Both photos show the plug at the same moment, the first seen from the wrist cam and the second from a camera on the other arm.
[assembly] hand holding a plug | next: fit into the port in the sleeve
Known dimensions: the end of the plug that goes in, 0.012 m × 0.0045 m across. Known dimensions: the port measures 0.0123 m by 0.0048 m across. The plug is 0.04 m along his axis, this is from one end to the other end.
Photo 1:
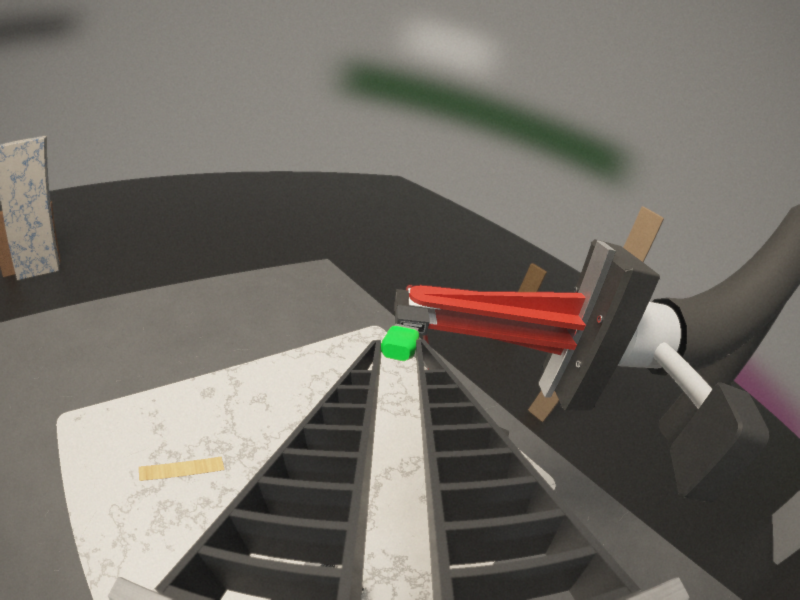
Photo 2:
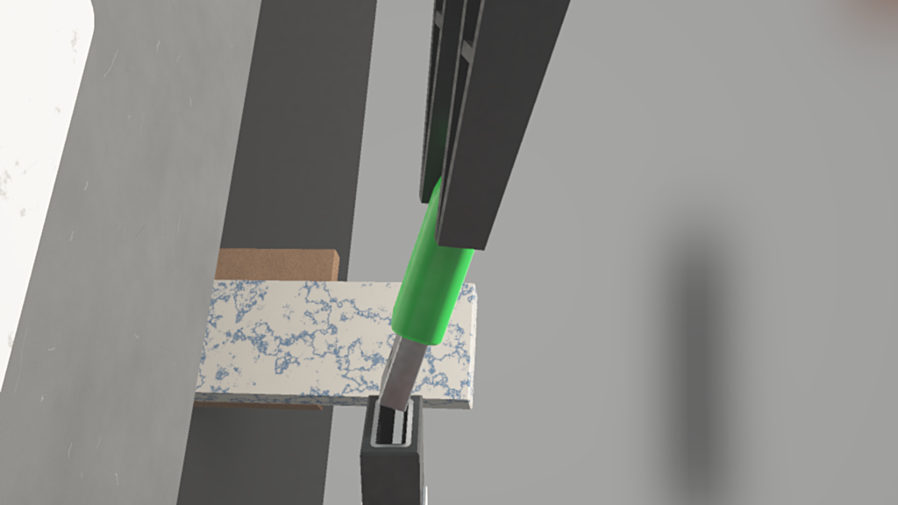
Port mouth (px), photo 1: (412, 327)
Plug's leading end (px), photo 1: (406, 329)
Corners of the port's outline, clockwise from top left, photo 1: (401, 322), (424, 324), (423, 332), (400, 329)
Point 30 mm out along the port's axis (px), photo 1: (416, 363)
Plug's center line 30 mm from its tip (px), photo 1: (399, 346)
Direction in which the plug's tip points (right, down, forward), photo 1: [0.12, -0.15, 0.98]
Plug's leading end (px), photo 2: (392, 394)
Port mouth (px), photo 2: (392, 421)
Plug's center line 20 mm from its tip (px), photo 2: (431, 282)
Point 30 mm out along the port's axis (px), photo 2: (387, 252)
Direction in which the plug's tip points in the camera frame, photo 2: [-0.32, 0.92, 0.21]
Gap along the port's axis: 3.0 mm
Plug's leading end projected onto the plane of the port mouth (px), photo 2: (393, 410)
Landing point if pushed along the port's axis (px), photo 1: (406, 326)
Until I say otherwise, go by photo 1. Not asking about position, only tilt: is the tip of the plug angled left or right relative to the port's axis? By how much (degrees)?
Right, 7°
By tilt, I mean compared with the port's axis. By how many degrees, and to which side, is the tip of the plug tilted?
7° to the right
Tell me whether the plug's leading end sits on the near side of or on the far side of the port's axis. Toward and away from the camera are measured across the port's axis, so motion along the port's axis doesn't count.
Near side
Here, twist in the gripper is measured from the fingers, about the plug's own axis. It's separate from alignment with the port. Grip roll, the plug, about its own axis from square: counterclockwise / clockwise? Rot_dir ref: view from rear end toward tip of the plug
Clockwise
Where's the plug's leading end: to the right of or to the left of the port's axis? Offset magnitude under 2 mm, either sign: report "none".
Left
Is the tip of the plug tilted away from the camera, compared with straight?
Yes
